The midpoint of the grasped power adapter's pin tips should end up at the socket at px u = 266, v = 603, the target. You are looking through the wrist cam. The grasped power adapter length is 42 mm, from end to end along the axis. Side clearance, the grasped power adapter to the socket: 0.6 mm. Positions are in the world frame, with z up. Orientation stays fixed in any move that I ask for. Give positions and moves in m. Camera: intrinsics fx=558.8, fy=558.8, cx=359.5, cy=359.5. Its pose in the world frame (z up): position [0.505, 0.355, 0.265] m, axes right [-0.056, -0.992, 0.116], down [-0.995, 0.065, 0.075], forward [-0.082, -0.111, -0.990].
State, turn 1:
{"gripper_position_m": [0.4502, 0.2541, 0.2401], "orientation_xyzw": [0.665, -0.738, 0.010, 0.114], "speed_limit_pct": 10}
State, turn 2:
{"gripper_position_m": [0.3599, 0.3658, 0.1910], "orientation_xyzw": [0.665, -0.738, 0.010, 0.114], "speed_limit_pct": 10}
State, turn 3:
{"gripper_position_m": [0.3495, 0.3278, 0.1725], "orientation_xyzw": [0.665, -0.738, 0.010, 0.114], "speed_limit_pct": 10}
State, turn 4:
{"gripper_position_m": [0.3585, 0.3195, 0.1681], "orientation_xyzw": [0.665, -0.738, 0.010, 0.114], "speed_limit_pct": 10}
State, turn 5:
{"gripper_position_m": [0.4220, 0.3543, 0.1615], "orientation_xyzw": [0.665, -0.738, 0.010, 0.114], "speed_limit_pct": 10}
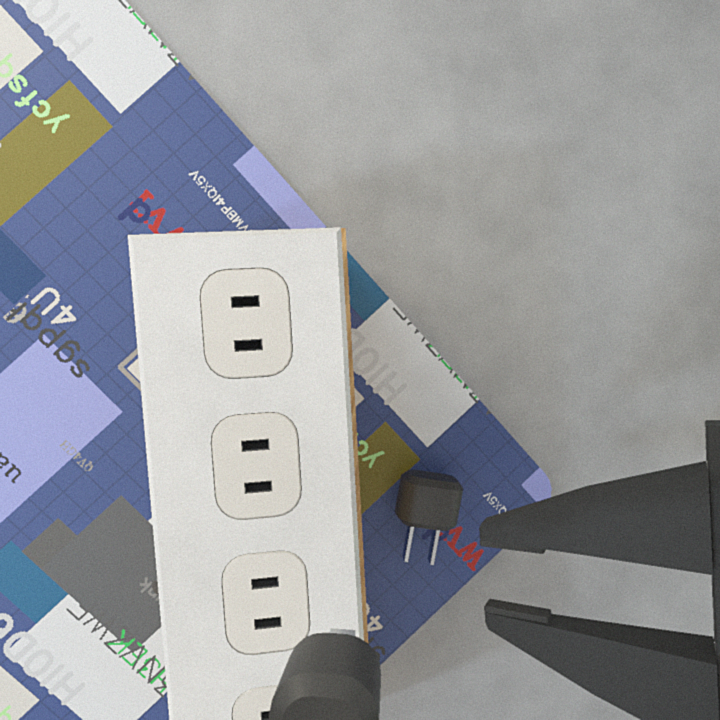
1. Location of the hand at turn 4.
[0.3585, 0.3195, 0.1681]

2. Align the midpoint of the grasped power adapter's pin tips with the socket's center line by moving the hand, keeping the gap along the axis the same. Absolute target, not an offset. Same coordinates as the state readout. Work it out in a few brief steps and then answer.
Now at [0.4220, 0.3543, 0.1615]
Move by [0.0003, 0.0204, 0.0000]
x: 0.4220 + 0.0003 = 0.4223
y: 0.3543 + 0.0204 = 0.3747
z: 0.1615 + 0.0000 = 0.1615
Answer: [0.4223, 0.3747, 0.1615]
